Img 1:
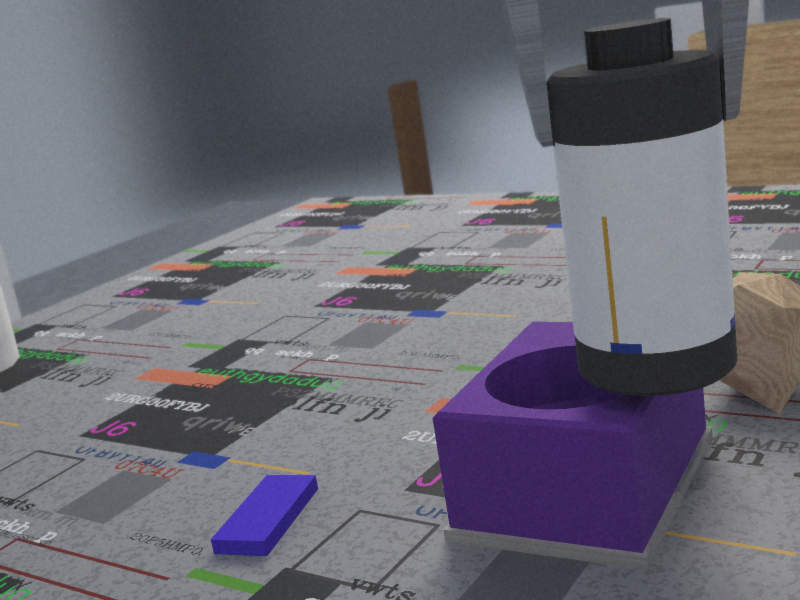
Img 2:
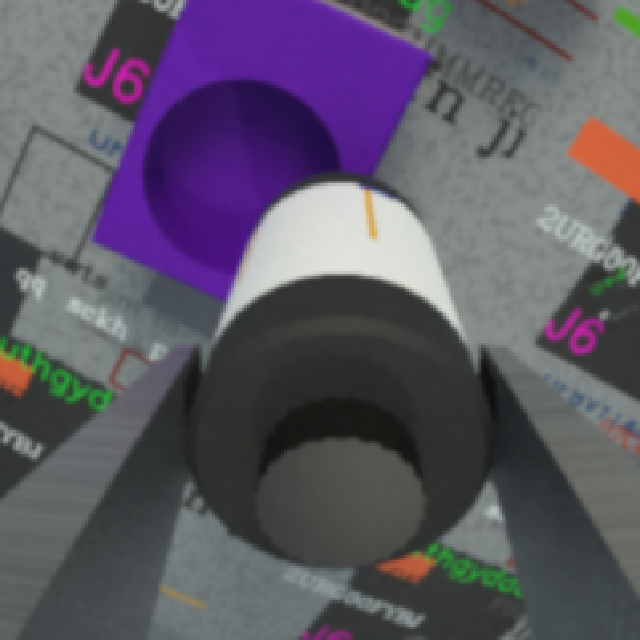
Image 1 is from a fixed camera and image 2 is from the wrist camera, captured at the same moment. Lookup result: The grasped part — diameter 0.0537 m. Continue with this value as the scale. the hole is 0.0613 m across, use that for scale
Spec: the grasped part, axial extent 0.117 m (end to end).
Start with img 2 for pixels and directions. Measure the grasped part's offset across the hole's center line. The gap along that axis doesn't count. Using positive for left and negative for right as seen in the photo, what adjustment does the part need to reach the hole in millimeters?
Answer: +34.2 mm
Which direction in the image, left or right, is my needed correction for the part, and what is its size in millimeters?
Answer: Left, 34.2 mm
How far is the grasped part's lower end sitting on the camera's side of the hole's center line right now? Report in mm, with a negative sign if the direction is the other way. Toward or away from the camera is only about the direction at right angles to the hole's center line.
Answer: -14.6
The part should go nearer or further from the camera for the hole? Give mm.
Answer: Nearer, 14.6 mm.
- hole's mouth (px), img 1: [566, 375]
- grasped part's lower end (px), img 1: [656, 366]
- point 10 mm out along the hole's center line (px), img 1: [563, 350]
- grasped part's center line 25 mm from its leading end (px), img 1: [650, 299]
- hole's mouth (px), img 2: [240, 180]
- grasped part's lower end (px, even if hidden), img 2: [340, 258]
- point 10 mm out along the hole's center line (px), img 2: [236, 188]
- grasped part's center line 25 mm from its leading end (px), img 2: [340, 289]
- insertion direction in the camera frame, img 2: [0.00, -0.32, 0.95]
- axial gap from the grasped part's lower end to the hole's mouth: 7.9 mm
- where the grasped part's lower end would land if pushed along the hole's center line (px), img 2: [340, 249]
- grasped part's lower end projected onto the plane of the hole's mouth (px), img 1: [658, 387]
